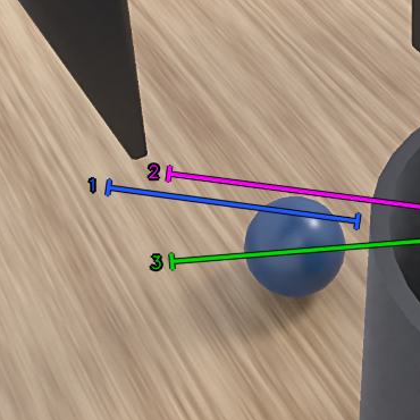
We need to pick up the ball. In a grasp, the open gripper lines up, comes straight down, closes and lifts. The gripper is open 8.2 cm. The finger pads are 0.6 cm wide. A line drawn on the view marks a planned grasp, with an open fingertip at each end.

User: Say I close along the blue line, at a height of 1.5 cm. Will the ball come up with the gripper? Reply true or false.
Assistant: false
